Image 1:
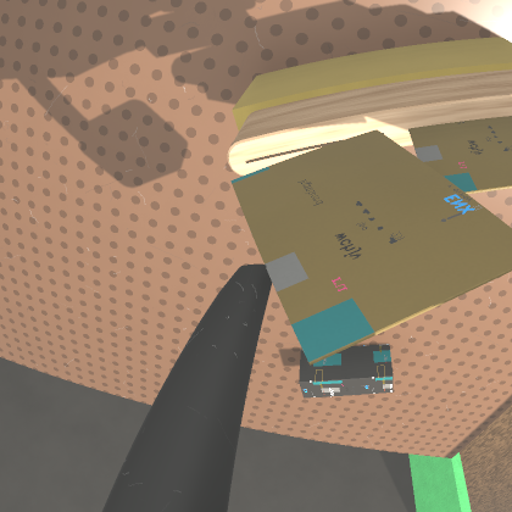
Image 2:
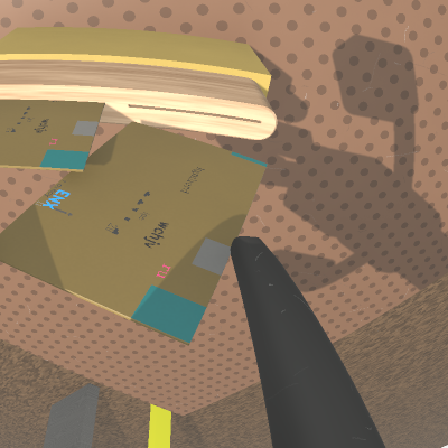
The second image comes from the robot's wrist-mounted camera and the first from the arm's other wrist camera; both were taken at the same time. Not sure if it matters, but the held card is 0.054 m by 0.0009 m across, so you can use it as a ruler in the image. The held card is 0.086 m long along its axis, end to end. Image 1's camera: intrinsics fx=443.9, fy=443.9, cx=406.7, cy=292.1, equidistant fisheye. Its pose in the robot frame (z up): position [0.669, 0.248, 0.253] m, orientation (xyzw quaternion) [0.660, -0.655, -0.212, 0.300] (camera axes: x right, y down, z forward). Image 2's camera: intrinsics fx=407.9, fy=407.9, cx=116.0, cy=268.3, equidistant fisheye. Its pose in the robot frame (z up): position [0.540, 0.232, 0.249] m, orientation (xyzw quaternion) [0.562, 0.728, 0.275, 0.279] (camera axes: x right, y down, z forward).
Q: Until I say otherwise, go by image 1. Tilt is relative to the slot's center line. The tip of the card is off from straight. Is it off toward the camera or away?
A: away
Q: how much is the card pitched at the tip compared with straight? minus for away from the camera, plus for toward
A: -7.9°
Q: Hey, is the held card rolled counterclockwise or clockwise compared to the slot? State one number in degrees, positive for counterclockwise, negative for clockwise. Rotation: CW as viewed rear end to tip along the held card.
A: -1.0
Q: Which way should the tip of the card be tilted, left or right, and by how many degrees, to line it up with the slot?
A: Right, 20.3 degrees
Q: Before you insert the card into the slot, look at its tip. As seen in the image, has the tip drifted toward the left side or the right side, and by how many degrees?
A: The left side, 20.3 degrees
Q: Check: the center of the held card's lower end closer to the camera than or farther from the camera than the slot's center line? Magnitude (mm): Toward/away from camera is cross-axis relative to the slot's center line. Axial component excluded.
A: 4.3 mm closer
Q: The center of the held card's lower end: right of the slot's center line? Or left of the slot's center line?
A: Left
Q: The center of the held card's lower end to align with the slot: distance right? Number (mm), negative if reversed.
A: 2.1
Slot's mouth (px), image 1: (312, 147)
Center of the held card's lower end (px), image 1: (305, 153)
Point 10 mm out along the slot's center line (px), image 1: (310, 158)
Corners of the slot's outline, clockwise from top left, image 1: (247, 160), (380, 133), (381, 135), (248, 163)
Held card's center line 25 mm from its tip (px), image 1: (330, 181)
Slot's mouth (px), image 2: (196, 112)
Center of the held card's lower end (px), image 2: (197, 141)
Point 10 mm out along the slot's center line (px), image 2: (198, 123)
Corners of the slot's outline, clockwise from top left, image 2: (131, 104), (259, 120), (258, 123), (130, 107)
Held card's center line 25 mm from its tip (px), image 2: (174, 170)
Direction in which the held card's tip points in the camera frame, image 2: [0.46, -0.62, 0.64]
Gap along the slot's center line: 16.0 mm
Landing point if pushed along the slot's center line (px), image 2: (195, 123)
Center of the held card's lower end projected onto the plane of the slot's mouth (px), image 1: (309, 136)
